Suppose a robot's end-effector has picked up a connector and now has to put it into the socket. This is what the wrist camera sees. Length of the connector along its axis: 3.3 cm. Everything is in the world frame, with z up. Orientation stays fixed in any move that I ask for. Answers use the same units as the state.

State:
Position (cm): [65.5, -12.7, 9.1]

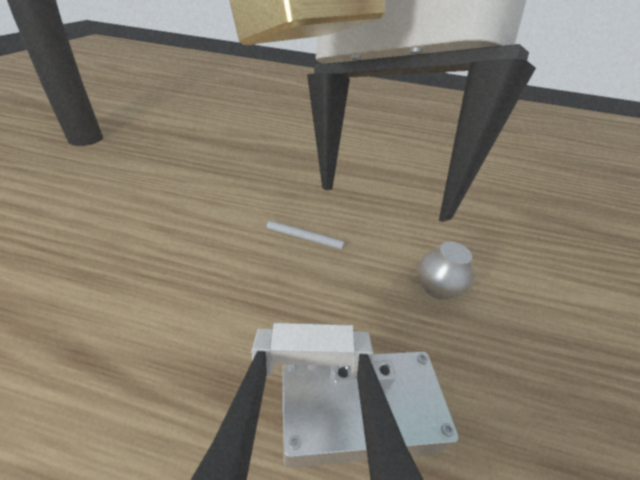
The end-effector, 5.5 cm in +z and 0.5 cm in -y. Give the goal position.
[65.5, -13.2, 14.6]

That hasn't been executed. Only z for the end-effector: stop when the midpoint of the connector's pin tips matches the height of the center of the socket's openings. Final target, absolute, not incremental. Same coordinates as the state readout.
[65.5, -12.7, 8.2]
